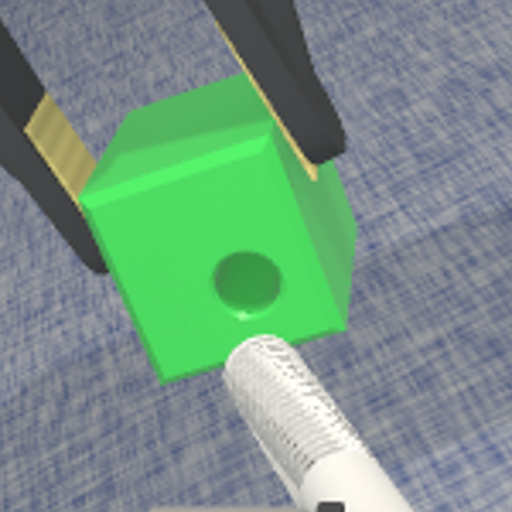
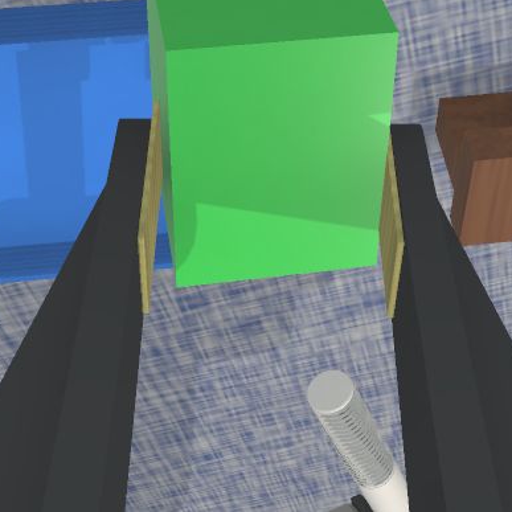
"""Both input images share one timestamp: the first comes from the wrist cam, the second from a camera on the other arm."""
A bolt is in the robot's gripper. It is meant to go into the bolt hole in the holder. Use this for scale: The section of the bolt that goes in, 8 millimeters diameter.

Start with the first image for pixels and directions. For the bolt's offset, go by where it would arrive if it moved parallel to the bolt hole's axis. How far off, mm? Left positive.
-3.6 mm
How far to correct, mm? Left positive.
3.6 mm
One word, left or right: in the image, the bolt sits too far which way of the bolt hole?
right
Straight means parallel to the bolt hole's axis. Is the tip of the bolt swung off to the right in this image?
No.
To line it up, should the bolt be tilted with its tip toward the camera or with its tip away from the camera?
Tilt it 8° with its tip toward the camera.
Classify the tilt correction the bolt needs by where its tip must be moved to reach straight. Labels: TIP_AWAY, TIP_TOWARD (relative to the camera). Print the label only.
TIP_TOWARD
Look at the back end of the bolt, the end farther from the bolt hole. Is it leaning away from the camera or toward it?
Toward it
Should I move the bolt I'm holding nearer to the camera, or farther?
I should move it farther.
